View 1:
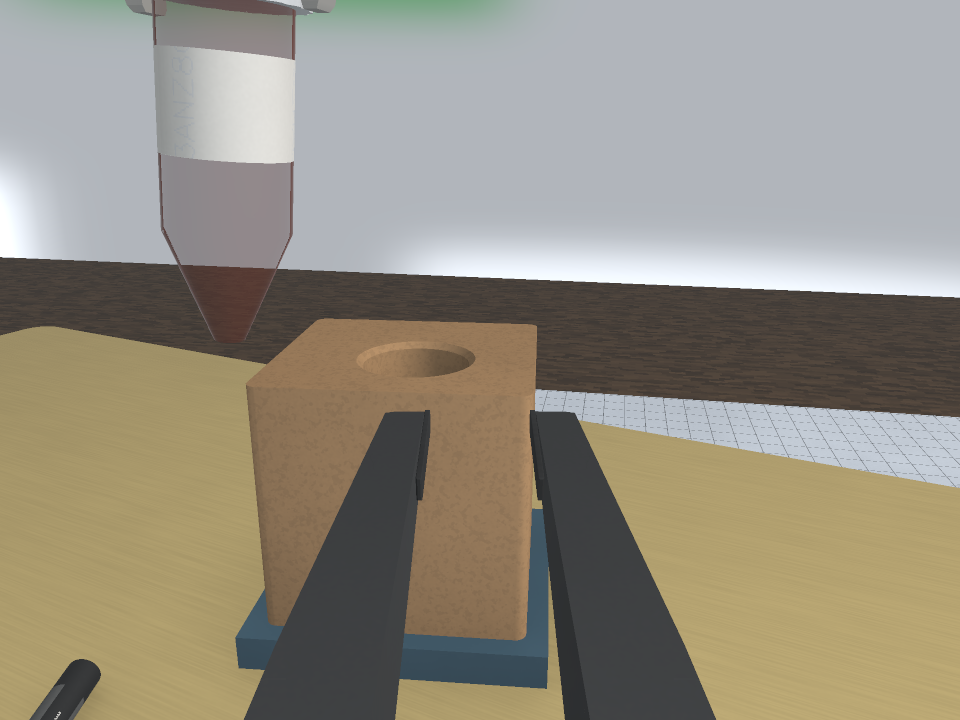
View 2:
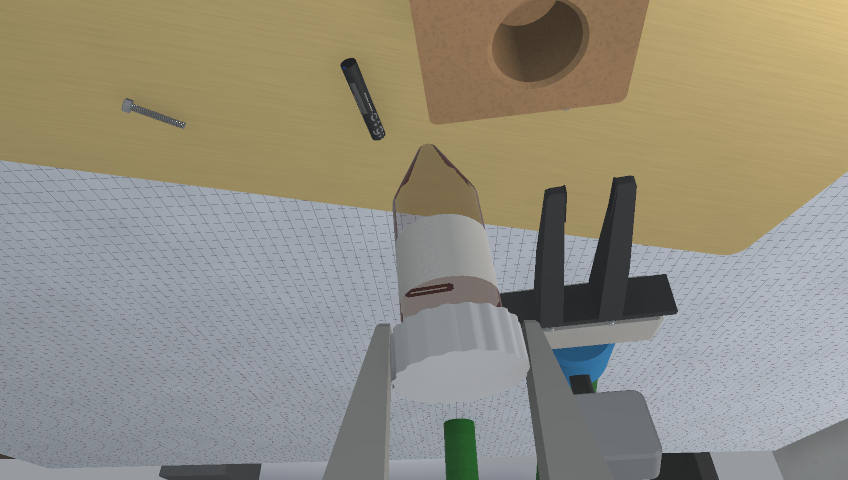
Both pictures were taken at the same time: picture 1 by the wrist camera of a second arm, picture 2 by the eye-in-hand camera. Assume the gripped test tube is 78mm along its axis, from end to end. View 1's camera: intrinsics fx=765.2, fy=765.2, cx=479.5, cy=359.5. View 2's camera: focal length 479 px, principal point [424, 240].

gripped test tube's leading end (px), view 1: [229, 338]
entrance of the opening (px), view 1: [416, 358]
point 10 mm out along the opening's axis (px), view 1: [415, 319]
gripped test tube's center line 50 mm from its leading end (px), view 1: [226, 97]
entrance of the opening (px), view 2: [537, 46]
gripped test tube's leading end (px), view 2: [427, 151]
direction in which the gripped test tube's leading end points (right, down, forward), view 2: [-0.09, -0.79, 0.60]
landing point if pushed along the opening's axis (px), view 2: [427, 128]
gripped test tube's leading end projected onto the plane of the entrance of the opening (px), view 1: [234, 387]
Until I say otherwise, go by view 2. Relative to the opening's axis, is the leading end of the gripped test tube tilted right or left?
left
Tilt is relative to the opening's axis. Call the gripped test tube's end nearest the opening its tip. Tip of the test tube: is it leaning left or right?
Left.
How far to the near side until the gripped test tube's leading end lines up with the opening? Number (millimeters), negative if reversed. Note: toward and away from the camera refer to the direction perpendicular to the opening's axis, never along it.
24
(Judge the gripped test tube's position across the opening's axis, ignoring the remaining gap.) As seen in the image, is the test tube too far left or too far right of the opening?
Too far left
